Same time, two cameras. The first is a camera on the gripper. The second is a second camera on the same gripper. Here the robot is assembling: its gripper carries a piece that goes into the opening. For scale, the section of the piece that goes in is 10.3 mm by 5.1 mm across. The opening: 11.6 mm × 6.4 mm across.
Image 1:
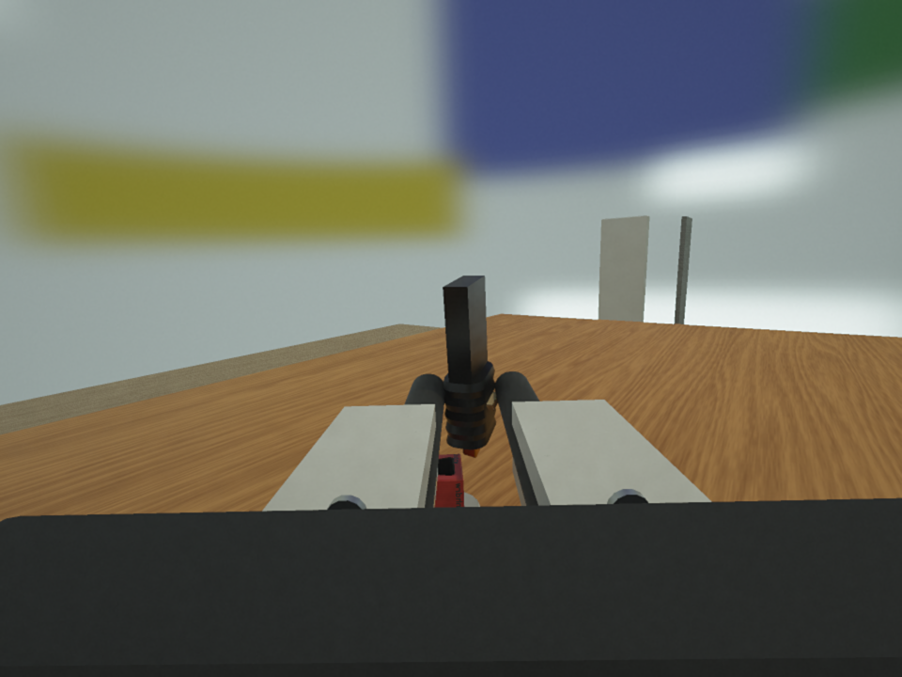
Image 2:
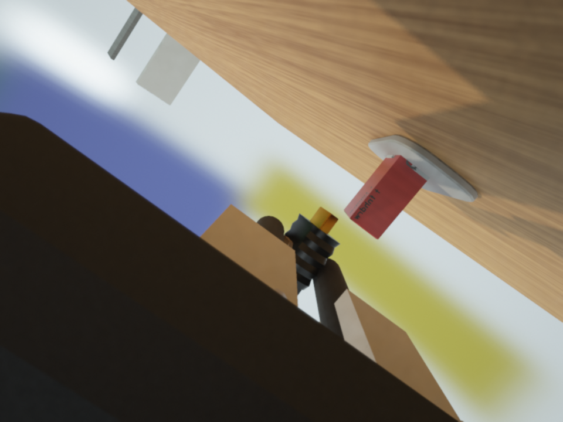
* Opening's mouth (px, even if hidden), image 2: (359, 224)
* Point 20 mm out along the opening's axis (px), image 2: (324, 266)
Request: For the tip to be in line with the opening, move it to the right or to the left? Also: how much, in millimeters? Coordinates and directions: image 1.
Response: Left, 10 mm
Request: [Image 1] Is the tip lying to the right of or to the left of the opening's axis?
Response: Right
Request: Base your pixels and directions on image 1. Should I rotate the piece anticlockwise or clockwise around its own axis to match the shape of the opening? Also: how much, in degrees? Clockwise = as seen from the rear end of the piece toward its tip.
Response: Anticlockwise, 20°
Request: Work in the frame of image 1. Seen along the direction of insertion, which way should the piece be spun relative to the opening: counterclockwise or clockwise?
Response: It should be spun counterclockwise.
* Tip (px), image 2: (330, 212)
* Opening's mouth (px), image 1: (443, 466)
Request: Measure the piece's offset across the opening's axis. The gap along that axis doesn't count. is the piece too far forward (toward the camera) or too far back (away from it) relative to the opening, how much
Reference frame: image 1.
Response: too far back, 5 mm
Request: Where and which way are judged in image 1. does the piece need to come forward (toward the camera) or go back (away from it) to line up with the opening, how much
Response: forward, 5 mm
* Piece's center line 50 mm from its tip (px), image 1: (466, 303)
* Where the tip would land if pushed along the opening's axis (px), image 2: (335, 205)
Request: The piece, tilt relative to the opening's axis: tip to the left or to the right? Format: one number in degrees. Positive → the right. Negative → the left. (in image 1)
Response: 1
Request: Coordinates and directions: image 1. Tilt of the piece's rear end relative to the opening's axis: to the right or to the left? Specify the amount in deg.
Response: Left, 1°
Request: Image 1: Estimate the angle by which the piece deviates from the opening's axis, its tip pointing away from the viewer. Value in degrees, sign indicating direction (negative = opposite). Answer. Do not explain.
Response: 6
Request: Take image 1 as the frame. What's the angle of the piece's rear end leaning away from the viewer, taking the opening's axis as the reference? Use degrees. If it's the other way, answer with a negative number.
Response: -6
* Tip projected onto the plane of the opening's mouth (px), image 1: (473, 458)
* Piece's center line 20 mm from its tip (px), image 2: (298, 256)
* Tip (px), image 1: (473, 448)
